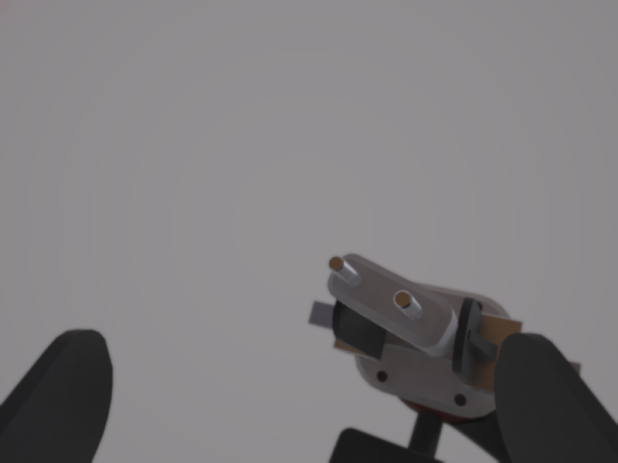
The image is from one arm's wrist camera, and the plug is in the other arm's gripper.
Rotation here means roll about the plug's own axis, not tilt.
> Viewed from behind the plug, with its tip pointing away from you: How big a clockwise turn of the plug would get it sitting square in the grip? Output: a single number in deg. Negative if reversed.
+16
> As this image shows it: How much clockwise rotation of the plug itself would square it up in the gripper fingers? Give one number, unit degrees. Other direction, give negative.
-16
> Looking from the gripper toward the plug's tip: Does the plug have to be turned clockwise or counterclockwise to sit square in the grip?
clockwise
